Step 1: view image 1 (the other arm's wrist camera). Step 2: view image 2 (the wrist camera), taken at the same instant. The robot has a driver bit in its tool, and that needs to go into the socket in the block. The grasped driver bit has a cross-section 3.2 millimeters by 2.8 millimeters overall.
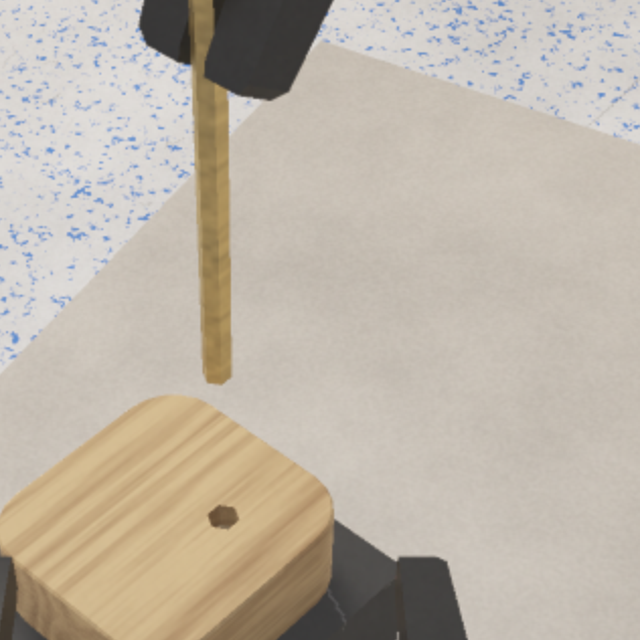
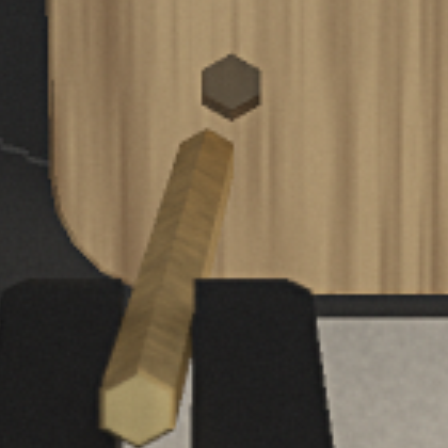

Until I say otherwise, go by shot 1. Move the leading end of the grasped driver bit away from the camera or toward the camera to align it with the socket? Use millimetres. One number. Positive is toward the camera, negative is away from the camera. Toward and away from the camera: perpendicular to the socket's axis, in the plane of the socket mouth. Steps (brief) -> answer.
Tip at [217, 375], socket at [223, 517]
Gap along the axis ≈ 25.5 mm
Pushed straight in, it lands at [224, 525]
Its miss has a component of 8.7 px toward the camera
Scale that way ≈ 6.4 px/mm
Offset = 8.7 / 6.4 = 1.4 mm
Answer: -1.4
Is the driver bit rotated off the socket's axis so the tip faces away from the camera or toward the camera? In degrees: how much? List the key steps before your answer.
If it were straight, the driver bit would be seen about 45° from end-on
It's seen about 43° from end-on
Its tail end leans 45 - 43 = 2° toward the camera, so its tip points away from the camera
Answer: Away, 2°
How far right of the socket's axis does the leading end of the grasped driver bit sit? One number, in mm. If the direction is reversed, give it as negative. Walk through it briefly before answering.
Tip at [217, 375], socket at [223, 517]
Gap along the axis ≈ 25.5 mm
Pushed straight in, it lands at [224, 525]
Its miss has a component of 0.6 px right
Scale that way ≈ 8.25 px/mm
Offset = 0.6 / 8.25 = 0.1 mm
Answer: 0.1
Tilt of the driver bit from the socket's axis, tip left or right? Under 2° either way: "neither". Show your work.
Tip at [217, 375]
30 mm back along its center line: [211, 145]
If it were straight, that would be at [205, 137]
The difference has a component of 5.4 px right
At about 11.2 px/mm, that's 5.4 / 11.2 = 0.5 mm
Its tail end leans asin(0.5 / 30) = 1° that way, so its tip points left
Answer: neither
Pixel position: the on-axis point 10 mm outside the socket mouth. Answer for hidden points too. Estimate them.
[220, 462]
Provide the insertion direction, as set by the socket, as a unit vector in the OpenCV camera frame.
[0.02, 0.58, 0.81]
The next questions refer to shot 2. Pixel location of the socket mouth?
[231, 87]
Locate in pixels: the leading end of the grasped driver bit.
[207, 157]
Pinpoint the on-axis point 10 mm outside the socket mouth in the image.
[229, 119]
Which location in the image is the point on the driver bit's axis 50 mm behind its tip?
[141, 397]
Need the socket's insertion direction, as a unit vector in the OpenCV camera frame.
[0.00, -0.26, 0.97]
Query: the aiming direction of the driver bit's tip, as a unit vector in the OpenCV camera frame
[0.04, -0.25, 0.97]
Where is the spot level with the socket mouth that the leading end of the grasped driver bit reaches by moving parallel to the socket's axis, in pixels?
[213, 72]
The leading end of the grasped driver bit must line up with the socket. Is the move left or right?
Right
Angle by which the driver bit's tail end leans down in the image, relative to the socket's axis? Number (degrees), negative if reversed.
-1
